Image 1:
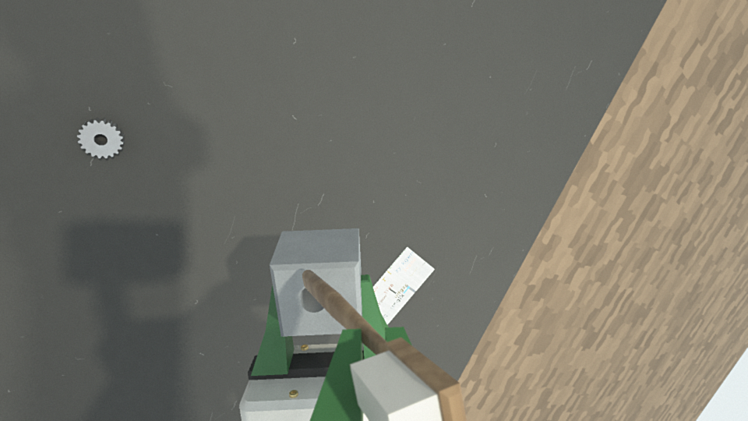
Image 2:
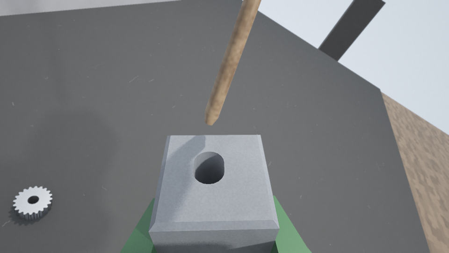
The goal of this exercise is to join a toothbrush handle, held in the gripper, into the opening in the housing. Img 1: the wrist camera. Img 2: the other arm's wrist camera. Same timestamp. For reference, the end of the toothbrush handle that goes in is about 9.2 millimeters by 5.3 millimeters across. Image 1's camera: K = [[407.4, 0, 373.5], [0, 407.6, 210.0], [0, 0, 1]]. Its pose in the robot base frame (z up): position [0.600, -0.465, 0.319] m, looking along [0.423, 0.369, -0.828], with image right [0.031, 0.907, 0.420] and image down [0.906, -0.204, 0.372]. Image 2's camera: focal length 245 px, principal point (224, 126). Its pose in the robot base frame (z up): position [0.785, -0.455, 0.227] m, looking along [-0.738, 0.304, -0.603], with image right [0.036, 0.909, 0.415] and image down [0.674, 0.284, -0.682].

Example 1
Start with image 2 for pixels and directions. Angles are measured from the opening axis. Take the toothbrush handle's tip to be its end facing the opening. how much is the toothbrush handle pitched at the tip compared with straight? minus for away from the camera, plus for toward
+22°
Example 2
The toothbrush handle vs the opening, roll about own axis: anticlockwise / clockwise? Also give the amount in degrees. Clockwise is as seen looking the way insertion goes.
Anticlockwise, 5 degrees
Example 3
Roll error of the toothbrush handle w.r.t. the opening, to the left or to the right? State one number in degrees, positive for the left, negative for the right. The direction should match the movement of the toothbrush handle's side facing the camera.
-5
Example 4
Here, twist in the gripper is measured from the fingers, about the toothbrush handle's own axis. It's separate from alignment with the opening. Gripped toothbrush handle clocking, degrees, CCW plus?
+9°
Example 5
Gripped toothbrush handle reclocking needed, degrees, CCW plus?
-9°
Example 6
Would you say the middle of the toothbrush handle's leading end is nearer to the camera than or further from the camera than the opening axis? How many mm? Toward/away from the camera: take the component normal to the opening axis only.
Further, 18.0 mm
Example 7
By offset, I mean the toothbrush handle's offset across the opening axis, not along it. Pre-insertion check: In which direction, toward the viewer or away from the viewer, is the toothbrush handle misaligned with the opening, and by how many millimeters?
Away from the viewer, 18.0 mm
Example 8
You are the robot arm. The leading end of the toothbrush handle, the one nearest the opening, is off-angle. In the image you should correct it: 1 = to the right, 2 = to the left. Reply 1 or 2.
1
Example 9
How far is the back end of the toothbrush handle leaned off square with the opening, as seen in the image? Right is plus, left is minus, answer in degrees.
20°
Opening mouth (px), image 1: (313, 299)
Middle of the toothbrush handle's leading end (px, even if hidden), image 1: (307, 277)
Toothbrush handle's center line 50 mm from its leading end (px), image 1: (334, 304)
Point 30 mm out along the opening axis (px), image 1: (305, 342)
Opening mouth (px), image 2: (208, 166)
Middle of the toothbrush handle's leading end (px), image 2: (208, 122)
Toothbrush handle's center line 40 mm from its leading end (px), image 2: (242, 28)
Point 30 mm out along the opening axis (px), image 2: (207, 106)
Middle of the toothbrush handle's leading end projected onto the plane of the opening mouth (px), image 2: (208, 134)
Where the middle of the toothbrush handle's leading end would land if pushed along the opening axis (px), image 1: (308, 269)
